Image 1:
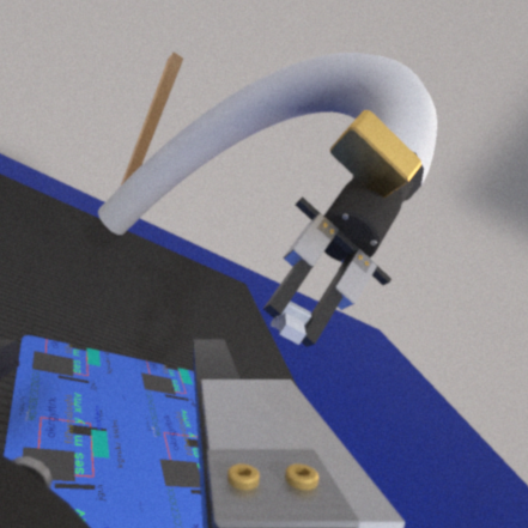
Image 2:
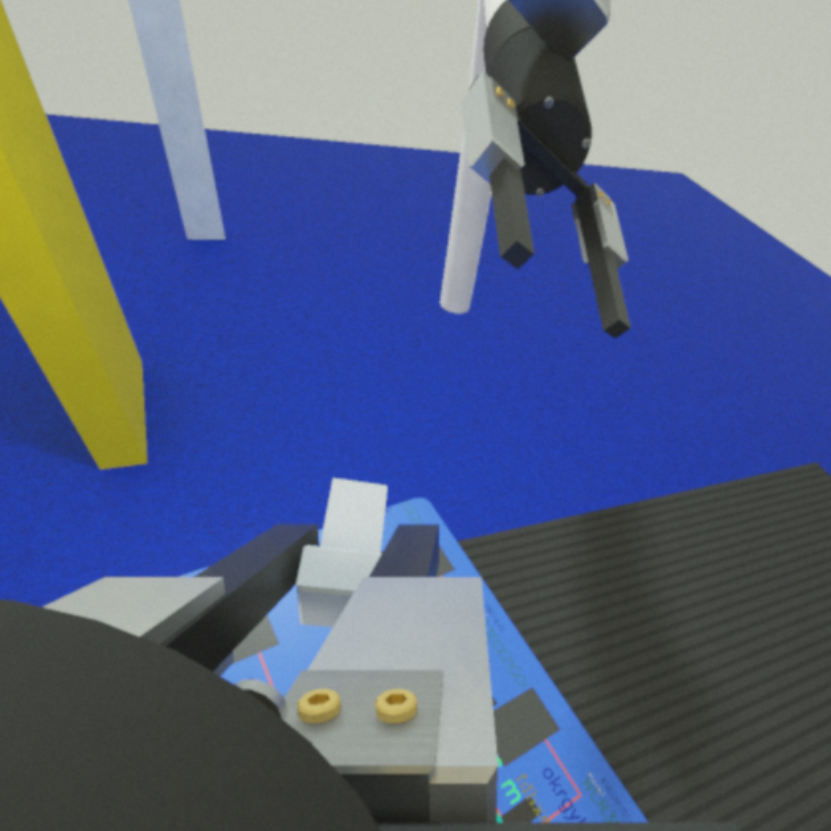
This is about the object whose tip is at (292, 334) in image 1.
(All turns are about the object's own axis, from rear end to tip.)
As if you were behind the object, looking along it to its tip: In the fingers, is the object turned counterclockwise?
no

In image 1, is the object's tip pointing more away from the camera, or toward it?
toward

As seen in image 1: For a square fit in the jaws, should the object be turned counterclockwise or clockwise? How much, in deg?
clockwise, 13°

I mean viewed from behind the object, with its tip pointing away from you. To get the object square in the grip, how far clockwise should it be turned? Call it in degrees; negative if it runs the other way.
-13

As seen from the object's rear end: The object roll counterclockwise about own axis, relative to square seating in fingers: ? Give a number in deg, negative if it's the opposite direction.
-13
